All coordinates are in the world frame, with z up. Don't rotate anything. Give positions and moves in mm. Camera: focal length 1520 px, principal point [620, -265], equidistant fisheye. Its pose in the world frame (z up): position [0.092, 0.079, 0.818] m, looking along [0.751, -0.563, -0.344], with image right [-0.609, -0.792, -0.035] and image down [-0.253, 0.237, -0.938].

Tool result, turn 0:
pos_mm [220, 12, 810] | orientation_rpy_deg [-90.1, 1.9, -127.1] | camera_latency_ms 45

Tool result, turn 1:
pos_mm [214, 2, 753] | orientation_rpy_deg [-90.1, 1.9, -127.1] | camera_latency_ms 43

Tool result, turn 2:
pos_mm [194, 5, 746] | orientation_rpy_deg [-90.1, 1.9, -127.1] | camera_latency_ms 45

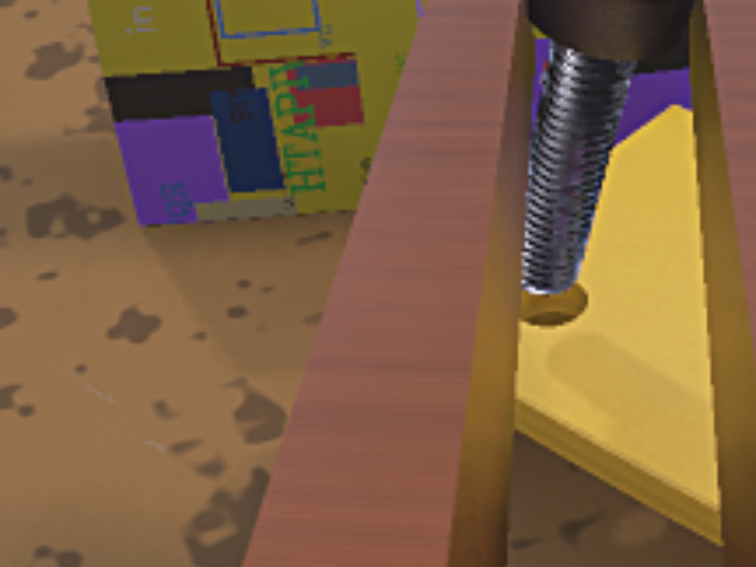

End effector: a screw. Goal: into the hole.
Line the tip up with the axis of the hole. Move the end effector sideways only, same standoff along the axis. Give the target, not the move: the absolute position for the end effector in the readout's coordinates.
[197, 2, 746]
